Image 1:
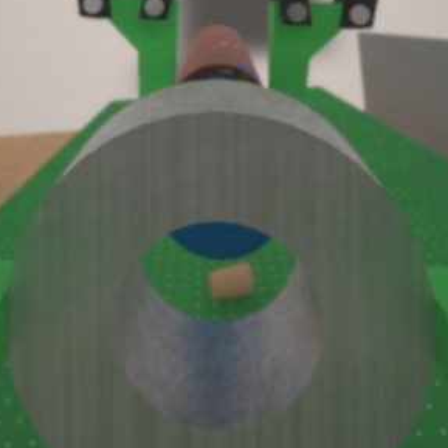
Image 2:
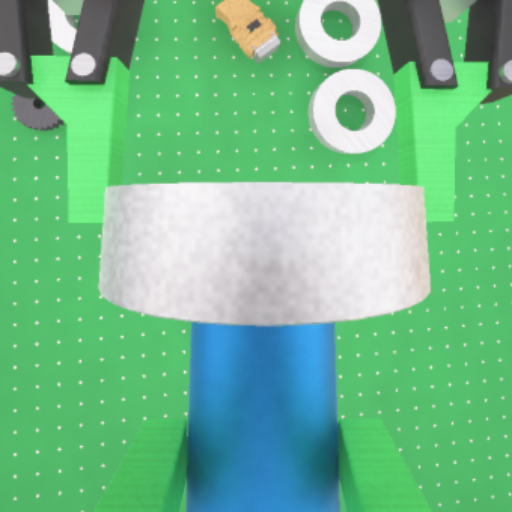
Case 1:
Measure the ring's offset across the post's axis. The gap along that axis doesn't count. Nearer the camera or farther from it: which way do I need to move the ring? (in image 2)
Nearer the camera.

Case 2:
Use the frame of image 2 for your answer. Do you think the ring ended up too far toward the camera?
No
